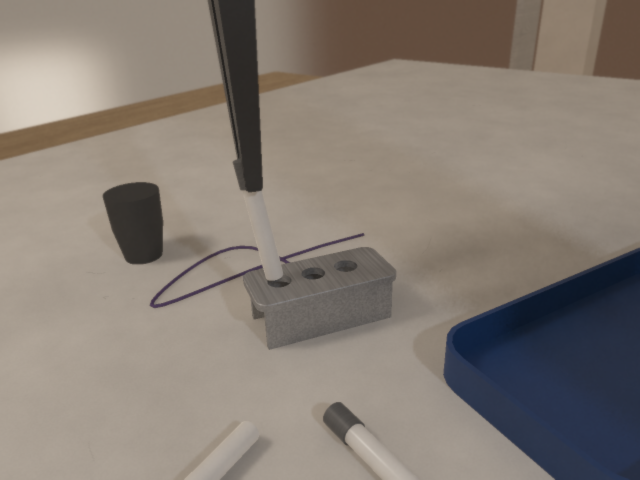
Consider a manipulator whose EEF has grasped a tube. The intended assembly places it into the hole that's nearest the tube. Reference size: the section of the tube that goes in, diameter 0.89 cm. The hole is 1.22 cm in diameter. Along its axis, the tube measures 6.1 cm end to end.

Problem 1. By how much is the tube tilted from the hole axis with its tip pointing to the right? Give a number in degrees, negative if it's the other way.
+9
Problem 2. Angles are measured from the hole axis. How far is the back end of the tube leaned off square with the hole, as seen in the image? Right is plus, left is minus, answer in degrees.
-9°
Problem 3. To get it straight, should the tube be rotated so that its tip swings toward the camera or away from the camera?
Away from the camera
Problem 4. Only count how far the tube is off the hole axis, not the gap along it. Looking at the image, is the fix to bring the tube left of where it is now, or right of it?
The fix is to bring it right.
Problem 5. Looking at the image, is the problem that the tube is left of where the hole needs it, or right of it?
It's left of it.
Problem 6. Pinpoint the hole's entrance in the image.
(279, 281)
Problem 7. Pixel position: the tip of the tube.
(274, 276)
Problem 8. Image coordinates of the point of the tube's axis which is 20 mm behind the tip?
(265, 240)
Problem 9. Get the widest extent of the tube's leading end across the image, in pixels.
16 px
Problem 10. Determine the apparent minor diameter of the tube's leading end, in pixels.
6 px
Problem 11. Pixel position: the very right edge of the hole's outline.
(291, 280)
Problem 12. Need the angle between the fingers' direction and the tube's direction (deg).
9°
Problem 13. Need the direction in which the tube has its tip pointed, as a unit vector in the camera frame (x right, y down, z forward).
[0.21, 0.91, 0.36]
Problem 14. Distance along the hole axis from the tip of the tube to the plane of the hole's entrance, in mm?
1.9 mm
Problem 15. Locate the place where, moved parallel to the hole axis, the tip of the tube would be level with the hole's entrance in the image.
(275, 280)
